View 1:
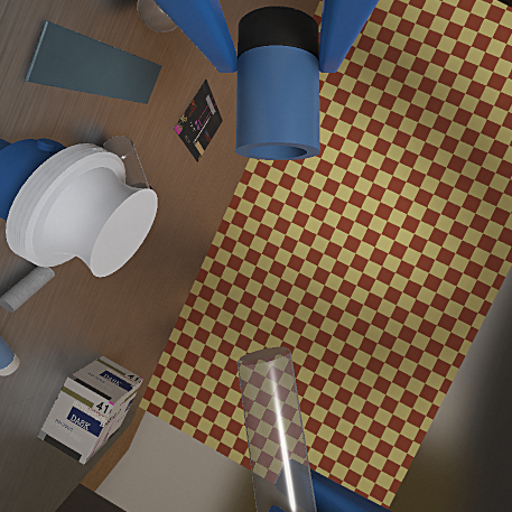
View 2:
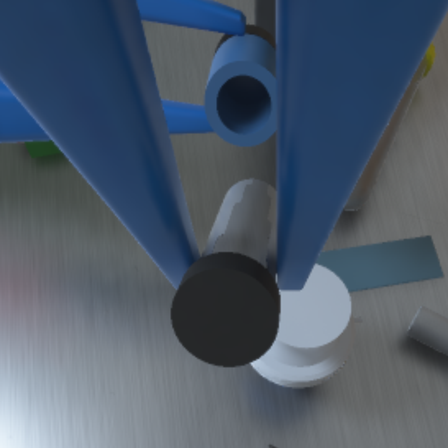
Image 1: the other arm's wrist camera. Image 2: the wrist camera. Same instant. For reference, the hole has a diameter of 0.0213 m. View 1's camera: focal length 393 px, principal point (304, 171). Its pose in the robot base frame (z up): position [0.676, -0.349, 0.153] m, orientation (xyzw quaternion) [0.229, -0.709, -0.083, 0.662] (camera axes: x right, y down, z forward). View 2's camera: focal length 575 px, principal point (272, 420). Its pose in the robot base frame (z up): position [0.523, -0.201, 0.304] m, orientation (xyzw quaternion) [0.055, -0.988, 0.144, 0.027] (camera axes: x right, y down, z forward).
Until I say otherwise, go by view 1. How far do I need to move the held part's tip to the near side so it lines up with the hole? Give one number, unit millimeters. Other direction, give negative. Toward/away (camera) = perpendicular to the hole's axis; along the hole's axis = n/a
6.7

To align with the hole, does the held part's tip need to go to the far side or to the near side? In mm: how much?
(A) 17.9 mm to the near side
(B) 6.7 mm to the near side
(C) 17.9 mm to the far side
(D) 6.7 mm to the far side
B

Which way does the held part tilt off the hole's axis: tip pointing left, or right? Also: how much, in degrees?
left, 10°

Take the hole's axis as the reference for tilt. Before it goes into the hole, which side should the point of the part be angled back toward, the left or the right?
It should be angled back toward the right.

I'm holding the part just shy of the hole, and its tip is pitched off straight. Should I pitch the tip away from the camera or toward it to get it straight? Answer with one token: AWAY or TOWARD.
TOWARD

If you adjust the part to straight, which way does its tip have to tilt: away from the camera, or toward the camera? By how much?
Toward the camera, 5 degrees

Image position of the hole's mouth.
(277, 152)

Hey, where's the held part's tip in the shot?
(263, 353)

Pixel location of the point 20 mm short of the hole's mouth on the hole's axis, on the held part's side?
(277, 207)

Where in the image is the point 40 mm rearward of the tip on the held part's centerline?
(283, 484)

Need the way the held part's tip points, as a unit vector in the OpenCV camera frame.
[-0.18, -0.96, 0.23]

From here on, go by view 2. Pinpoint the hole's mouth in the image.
(243, 105)

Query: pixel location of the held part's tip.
(253, 210)

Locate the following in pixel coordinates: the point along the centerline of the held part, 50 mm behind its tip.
(236, 275)

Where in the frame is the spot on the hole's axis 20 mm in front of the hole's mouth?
(241, 126)

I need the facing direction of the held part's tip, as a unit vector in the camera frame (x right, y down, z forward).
[0.05, -0.60, 0.80]

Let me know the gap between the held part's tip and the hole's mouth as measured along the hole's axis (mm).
70.2 mm

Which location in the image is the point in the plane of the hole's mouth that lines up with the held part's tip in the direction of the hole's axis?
(258, 121)

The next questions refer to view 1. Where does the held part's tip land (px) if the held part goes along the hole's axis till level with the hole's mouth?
(266, 155)

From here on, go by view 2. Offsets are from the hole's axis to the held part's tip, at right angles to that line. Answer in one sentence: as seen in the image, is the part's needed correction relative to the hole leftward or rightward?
Its needed correction is leftward.

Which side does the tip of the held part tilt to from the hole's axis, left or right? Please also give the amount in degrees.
right, 4°

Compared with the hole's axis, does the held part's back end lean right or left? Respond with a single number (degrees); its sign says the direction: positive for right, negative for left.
-4

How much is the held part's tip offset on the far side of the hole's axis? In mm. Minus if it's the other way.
4.8
